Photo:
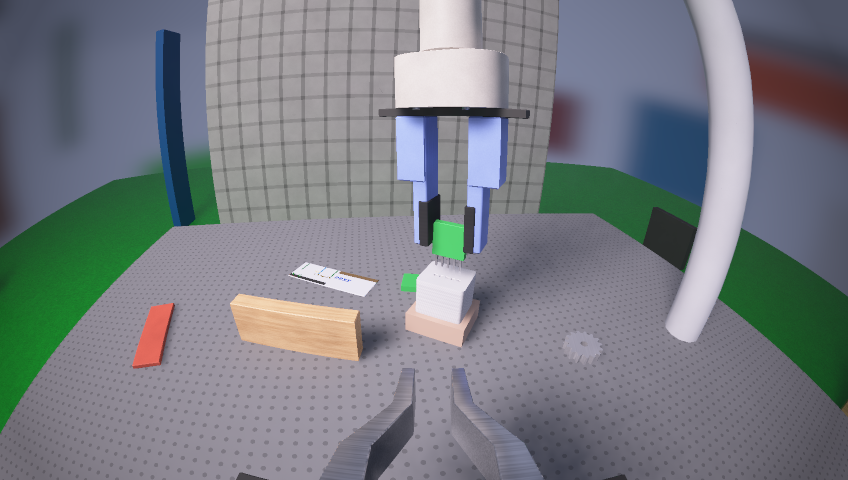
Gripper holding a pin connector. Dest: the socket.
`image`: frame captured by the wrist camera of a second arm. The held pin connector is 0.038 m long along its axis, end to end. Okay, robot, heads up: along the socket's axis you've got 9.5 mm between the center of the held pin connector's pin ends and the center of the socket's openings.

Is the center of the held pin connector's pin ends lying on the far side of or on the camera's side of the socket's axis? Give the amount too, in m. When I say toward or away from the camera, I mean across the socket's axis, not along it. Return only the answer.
0.000 m

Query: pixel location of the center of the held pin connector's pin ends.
(447, 267)

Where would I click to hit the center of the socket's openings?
(447, 277)

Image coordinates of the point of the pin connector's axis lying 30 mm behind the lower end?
(450, 233)

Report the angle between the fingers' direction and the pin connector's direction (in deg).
4°

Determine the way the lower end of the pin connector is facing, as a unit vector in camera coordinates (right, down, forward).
[-0.04, 0.91, 0.42]

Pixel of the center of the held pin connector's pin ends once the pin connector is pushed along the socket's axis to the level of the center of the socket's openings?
(446, 277)

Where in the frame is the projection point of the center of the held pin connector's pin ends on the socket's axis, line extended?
(447, 267)

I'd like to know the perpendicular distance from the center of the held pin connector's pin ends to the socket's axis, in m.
0.000 m
